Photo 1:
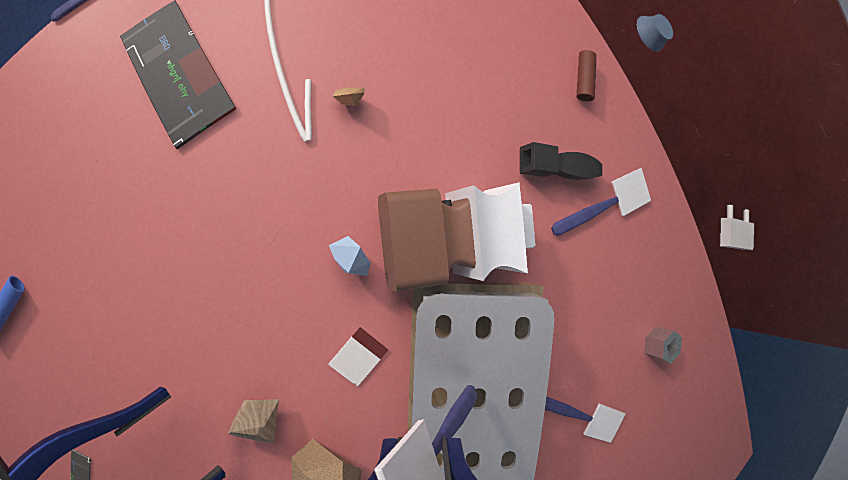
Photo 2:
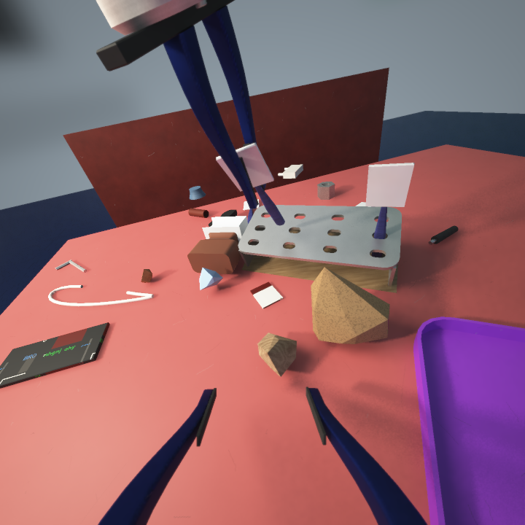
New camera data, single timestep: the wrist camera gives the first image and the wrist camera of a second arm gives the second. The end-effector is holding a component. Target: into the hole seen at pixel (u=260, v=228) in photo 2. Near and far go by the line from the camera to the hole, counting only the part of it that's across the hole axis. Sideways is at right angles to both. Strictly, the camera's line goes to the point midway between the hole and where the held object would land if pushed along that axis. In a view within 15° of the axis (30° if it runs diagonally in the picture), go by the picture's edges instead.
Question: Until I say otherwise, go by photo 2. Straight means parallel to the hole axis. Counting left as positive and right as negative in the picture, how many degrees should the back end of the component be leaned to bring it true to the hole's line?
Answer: -10°
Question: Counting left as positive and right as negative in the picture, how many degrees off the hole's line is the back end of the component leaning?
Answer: 10°
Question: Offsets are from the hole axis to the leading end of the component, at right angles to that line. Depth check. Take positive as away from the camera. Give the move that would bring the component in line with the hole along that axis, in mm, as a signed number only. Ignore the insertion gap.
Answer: +22.4
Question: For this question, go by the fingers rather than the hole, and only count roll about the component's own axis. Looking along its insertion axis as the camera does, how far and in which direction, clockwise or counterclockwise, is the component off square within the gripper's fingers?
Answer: It's 16° counterclockwise off square in the fingers.
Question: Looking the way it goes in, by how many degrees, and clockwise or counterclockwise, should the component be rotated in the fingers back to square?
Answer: It should be rotated 16° clockwise back to square.
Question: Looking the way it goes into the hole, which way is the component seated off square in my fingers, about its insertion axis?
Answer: Counterclockwise
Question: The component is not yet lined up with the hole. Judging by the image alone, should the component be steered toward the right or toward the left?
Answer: Toward the left
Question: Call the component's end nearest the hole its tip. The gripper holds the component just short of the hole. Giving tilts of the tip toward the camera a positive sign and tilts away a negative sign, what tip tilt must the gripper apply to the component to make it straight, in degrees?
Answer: +17°
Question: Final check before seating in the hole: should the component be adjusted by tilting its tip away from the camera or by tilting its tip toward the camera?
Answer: It should be adjusted by tilting its tip 17° toward the camera.
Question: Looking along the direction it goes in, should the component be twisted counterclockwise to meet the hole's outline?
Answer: No.
